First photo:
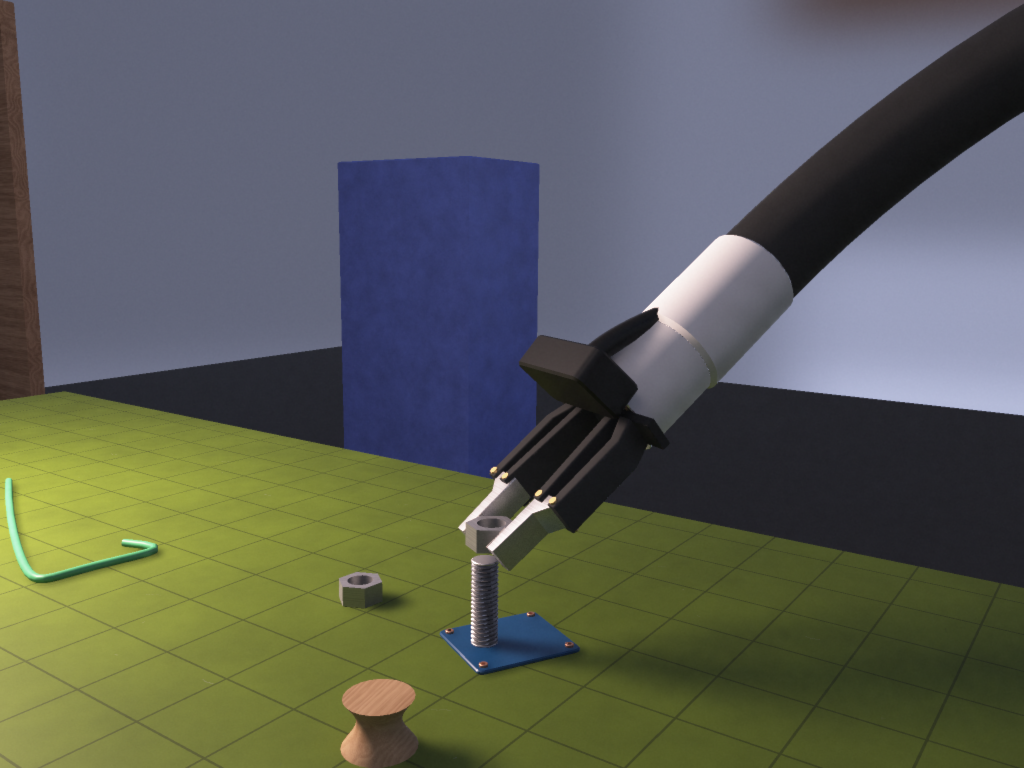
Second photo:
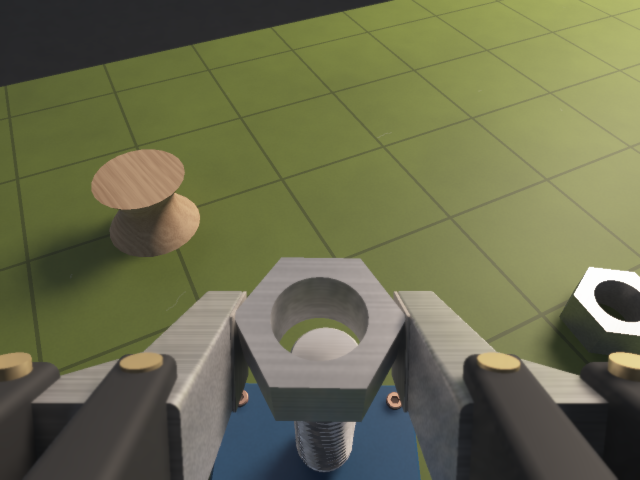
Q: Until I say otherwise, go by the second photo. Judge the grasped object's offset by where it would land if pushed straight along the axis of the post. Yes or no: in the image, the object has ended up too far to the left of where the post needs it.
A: Yes
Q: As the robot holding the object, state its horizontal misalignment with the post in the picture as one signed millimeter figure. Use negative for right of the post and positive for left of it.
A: +1 mm
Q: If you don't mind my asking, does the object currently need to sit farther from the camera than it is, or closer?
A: farther
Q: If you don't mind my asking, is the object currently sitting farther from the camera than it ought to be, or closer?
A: closer
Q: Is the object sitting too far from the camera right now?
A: No
